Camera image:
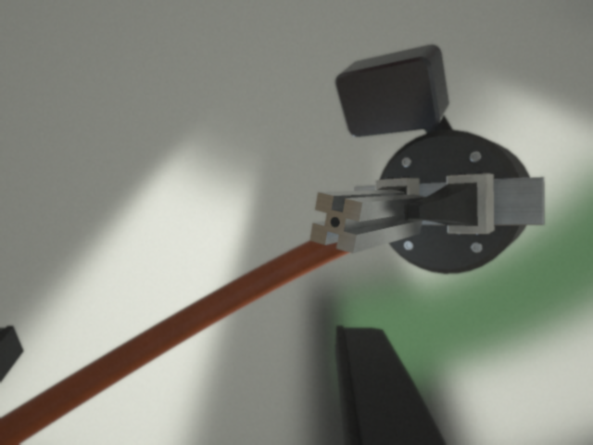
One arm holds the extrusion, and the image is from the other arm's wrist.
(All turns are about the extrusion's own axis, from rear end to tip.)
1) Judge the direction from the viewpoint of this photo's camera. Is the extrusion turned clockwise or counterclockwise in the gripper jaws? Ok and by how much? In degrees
14° clockwise
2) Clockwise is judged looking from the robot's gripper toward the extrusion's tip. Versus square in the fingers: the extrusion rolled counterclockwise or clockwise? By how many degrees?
14° counterclockwise
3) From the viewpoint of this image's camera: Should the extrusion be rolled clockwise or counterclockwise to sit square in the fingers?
Counterclockwise
